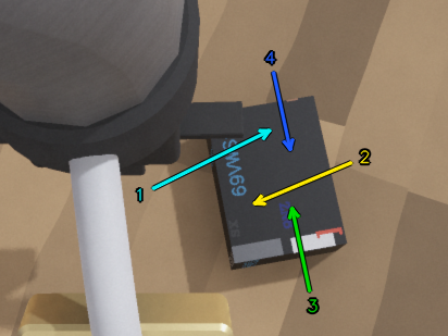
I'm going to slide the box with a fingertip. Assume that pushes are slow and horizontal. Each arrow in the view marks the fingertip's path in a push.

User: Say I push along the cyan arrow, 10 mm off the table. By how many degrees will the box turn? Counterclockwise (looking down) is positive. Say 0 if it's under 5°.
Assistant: -47
